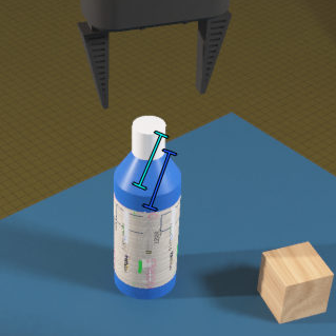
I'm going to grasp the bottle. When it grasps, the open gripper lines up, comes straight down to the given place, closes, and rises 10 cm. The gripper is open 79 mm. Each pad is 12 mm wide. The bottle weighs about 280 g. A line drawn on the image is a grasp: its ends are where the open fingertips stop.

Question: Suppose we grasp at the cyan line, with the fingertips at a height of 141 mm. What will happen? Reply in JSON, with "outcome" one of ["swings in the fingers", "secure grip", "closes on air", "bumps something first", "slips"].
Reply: {"outcome": "secure grip"}
